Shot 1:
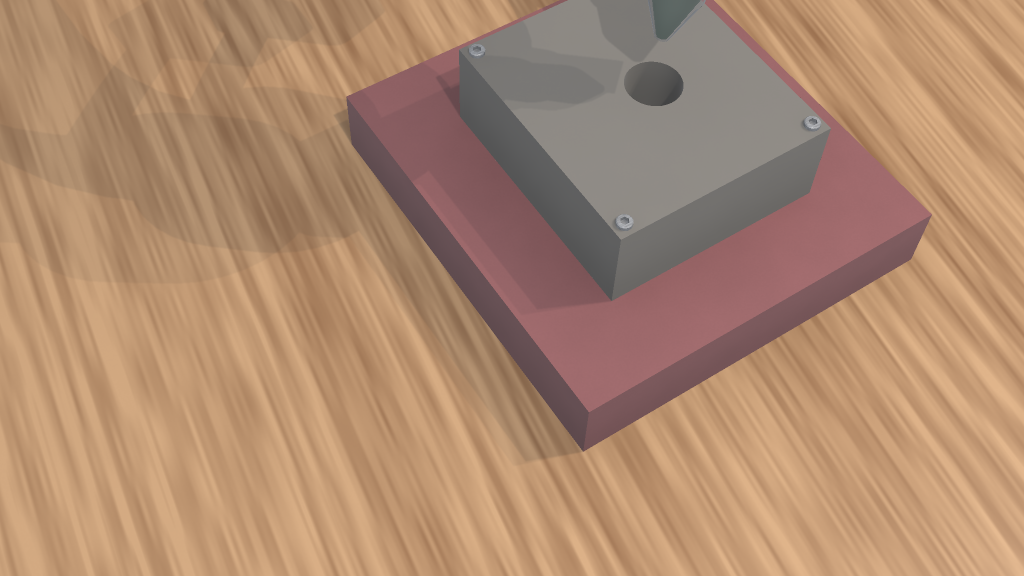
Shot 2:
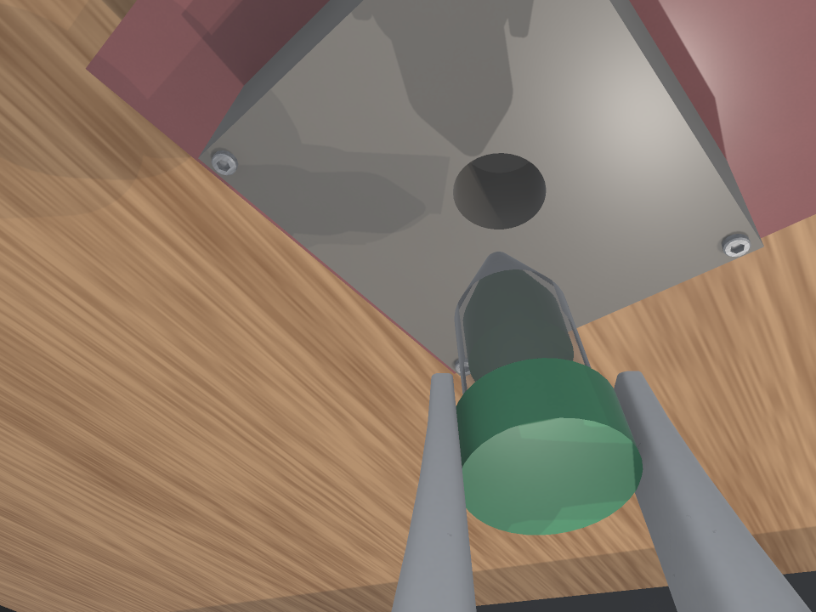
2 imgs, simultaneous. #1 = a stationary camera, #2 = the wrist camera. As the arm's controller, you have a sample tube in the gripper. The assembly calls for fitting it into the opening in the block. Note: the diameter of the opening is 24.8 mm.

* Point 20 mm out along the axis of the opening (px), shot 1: [659, 49]
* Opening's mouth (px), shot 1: [653, 83]
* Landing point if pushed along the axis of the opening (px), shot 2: [499, 194]
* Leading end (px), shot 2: [497, 262]
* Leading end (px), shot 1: [661, 37]
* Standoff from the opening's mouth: 27.4 mm
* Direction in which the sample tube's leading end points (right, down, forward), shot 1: [-0.17, 0.66, 0.73]
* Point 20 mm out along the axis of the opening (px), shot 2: [497, 240]
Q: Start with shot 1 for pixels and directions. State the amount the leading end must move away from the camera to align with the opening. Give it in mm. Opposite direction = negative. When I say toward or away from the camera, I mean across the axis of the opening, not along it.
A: 0.4
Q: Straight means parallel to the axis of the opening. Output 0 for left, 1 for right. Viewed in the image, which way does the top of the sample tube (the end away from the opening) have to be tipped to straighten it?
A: 0
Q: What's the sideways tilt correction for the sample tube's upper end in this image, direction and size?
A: Left, 7°
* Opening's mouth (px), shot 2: [499, 193]
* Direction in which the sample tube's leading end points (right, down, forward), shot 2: [-0.01, -0.59, 0.80]
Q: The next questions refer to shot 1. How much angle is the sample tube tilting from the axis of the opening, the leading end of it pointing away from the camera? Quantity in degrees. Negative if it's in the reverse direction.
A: -10
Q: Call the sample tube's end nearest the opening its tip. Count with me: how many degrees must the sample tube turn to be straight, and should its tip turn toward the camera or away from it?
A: 10 degrees, away from the camera.
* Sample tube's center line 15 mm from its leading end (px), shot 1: [671, 6]
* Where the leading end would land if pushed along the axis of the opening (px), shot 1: [653, 84]
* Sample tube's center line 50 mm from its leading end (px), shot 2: [533, 415]
